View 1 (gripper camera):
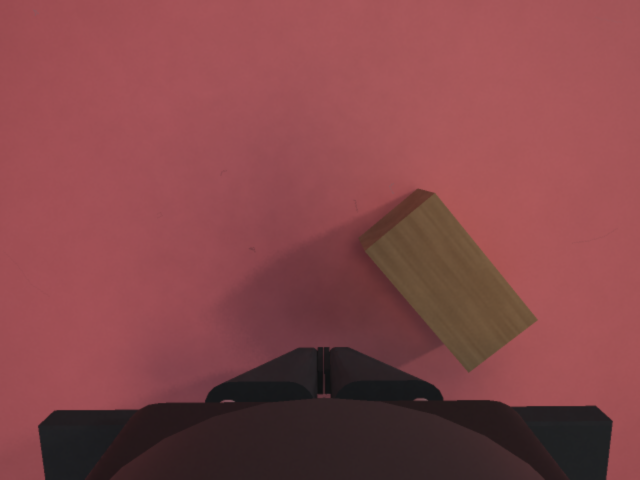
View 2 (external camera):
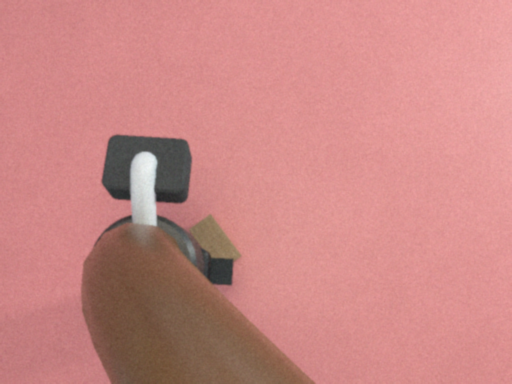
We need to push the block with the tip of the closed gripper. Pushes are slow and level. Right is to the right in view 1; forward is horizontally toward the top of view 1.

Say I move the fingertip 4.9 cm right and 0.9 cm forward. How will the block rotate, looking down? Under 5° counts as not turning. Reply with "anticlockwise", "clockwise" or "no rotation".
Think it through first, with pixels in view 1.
The push goes from (323, 357) to (498, 327).
In view 1, it goes mostly right.
The center of mass is at (441, 276).
The push's line passes below the center of mass.
Pushing right, below the center of mass, turns it counterclockwise.
Answer: anticlockwise
